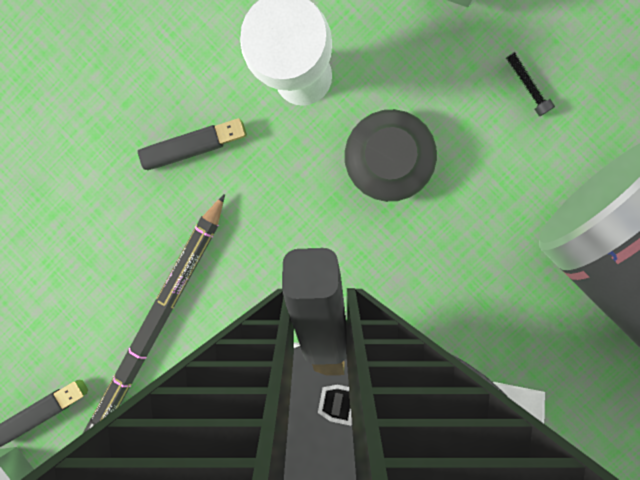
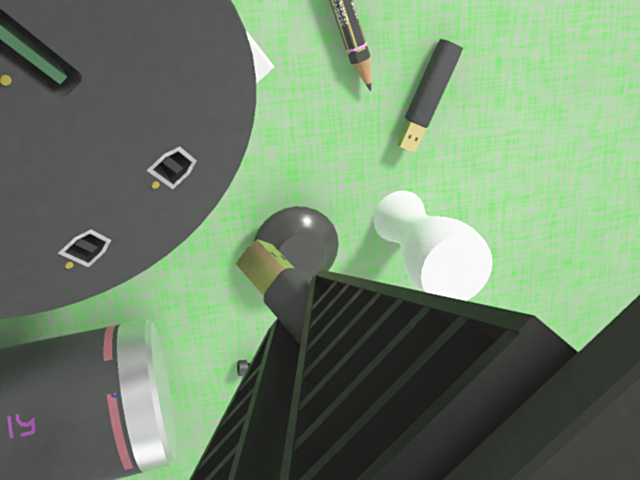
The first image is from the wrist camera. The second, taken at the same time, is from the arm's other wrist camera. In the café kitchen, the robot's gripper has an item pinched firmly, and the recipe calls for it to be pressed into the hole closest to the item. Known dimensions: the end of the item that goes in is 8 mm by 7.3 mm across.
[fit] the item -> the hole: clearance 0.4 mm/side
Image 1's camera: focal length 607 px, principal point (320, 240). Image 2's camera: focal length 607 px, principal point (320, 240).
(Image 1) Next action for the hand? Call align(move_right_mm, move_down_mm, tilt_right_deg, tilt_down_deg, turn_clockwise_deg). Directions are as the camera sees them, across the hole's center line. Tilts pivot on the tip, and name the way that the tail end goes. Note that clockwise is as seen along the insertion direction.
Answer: align(3.5, 2.0, 6, 1, 11)
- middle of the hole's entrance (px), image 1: (337, 403)
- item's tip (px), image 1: (329, 359)
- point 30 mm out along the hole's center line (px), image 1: (342, 376)
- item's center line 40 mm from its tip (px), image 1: (314, 293)
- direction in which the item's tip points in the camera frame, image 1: [0.08, 0.48, 0.88]
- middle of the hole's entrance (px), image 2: (174, 166)
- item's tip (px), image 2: (255, 253)
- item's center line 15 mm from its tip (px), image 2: (292, 295)
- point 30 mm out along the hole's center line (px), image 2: (225, 241)
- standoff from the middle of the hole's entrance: 37.5 mm
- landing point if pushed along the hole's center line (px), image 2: (187, 159)
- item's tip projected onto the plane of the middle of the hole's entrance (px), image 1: (325, 396)
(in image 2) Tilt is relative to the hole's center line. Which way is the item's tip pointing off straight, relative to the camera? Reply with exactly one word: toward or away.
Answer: away
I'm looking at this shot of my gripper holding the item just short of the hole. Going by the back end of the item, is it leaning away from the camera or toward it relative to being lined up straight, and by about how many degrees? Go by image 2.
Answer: Toward the camera, 2°
